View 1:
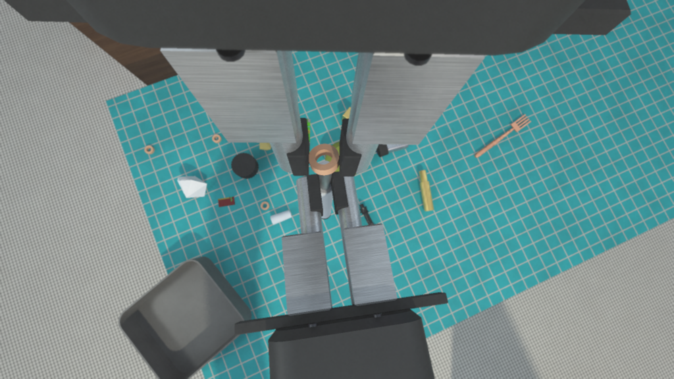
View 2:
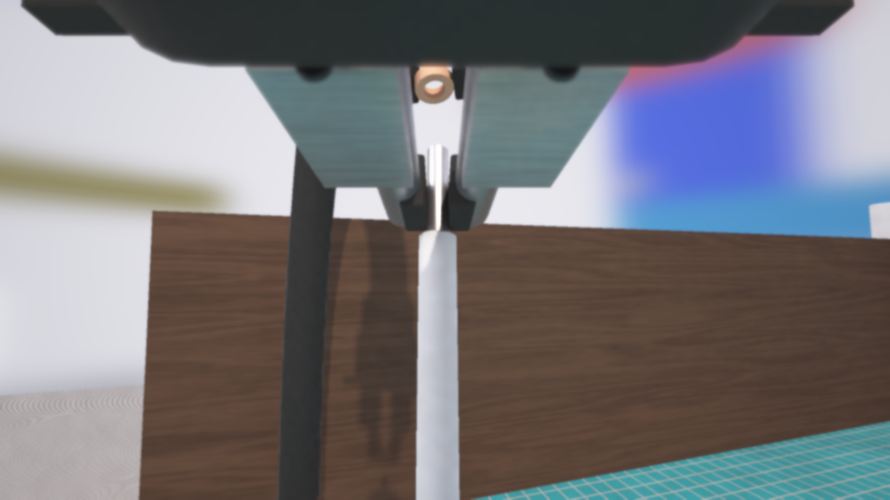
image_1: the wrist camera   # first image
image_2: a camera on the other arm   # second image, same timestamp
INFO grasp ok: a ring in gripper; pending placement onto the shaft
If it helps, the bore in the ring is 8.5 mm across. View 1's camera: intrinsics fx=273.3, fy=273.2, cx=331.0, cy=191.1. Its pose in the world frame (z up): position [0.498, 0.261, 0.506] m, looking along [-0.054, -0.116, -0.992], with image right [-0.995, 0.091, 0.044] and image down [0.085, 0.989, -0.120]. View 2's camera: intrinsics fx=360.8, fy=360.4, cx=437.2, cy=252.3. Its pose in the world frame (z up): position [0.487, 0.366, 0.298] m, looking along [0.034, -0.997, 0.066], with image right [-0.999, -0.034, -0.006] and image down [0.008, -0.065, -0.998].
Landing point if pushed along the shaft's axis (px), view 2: (434, 142)
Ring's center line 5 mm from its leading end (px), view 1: (323, 157)
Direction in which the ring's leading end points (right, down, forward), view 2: [0.10, 0.92, -0.37]
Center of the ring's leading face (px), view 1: (324, 162)
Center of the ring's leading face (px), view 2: (434, 90)
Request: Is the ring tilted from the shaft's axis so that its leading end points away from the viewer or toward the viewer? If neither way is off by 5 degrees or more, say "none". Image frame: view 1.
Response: Toward
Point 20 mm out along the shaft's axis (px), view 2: (437, 105)
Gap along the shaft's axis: 22.5 mm
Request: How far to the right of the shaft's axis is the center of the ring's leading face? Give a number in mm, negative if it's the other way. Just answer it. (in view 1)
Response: -0.3
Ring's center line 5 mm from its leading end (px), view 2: (433, 80)
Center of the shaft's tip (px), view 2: (437, 150)
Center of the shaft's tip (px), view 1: (325, 166)
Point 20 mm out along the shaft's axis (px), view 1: (325, 152)
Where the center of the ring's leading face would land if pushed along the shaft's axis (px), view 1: (324, 176)
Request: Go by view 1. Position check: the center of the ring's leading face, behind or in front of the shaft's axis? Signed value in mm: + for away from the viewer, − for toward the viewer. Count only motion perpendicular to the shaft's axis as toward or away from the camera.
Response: -6.3
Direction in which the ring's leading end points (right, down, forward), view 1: [0.09, 0.41, 0.91]
